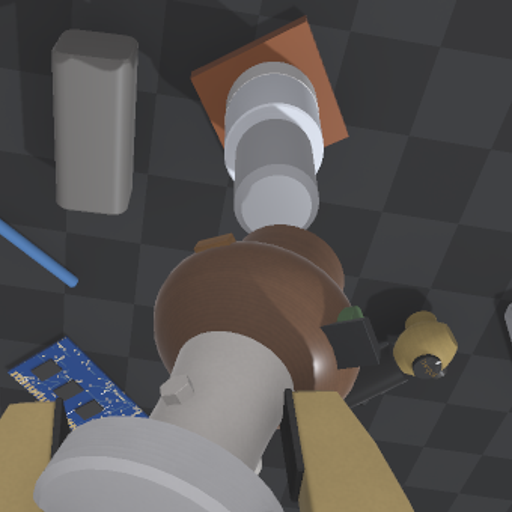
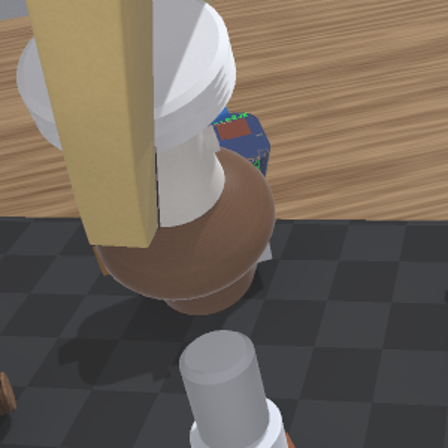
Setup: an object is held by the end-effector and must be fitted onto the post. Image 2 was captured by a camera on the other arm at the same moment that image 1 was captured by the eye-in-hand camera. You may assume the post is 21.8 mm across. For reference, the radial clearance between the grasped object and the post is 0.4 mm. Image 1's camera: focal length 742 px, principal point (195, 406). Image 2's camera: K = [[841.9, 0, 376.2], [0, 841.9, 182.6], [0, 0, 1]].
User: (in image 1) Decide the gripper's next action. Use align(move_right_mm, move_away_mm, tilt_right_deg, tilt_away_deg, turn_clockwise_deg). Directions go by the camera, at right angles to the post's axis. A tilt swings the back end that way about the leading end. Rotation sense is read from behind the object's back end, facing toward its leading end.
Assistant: align(-1.7, -2.7, 18, 0, 0)
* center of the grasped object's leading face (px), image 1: (287, 275)
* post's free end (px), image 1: (276, 208)
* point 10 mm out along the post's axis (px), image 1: (277, 228)
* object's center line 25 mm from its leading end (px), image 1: (254, 341)
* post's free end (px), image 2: (215, 351)
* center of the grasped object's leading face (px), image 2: (206, 273)
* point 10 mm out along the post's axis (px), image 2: (208, 325)
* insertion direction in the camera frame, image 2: [0.09, 0.84, 0.54]
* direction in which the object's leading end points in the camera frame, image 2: [0.05, 0.63, 0.77]
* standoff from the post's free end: 26.8 mm
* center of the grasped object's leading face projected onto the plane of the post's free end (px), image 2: (225, 345)
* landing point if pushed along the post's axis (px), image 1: (283, 217)
